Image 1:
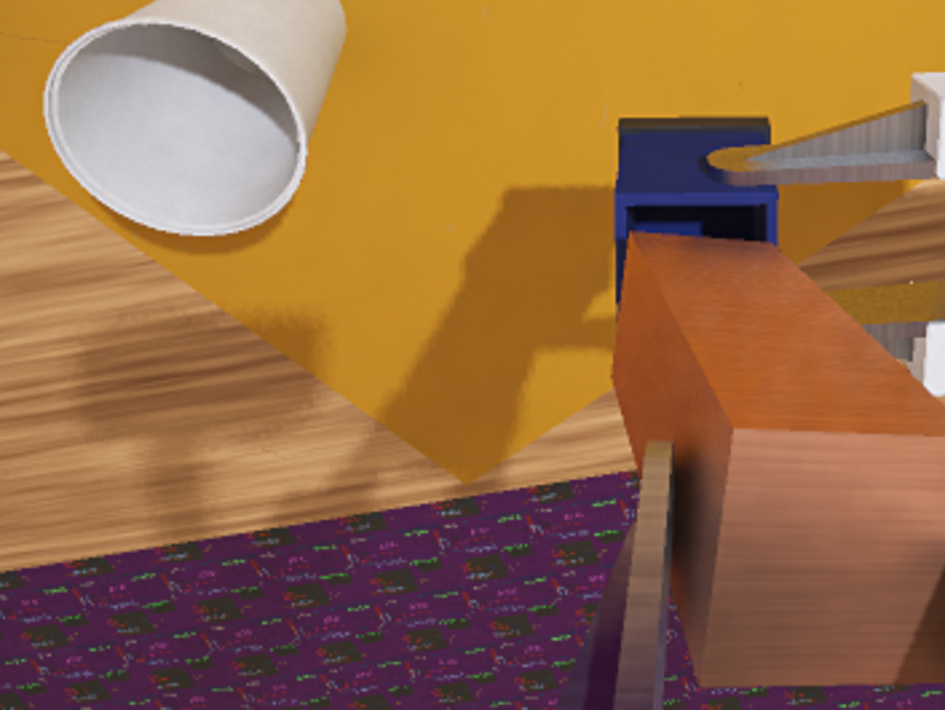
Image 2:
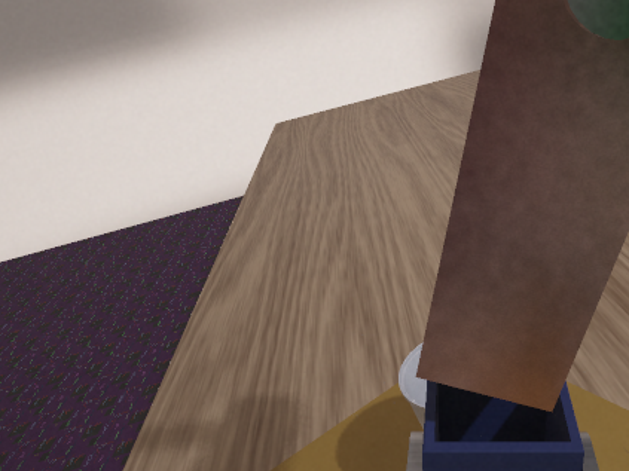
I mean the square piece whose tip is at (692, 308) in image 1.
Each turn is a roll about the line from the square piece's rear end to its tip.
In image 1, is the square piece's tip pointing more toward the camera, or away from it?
away

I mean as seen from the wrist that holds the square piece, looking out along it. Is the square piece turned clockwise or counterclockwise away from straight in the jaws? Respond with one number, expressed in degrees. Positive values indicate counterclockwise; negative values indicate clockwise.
-6.6
